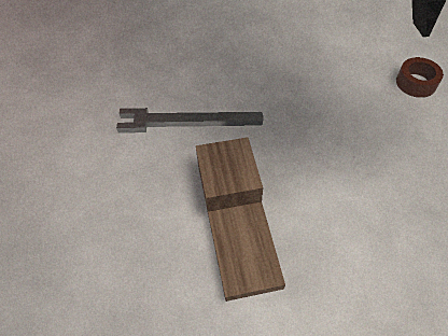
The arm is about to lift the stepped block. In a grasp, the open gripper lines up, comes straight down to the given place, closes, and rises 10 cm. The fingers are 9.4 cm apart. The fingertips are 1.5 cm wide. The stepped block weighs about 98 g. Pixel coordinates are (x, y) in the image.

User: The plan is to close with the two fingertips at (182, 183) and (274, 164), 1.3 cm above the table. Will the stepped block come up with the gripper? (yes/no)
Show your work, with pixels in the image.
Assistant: Way in: clear.
The fingers overlap it by 2.3 cm from their tips.
Width at the pads: 5.2 cm
Once gripped, the pads press on it head-on.
Weight: about 98 g
Center of mass: (233, 197), 2.8 cm horizontally from the middle of where it's gripped
The pads can hold that.
Answer: yes
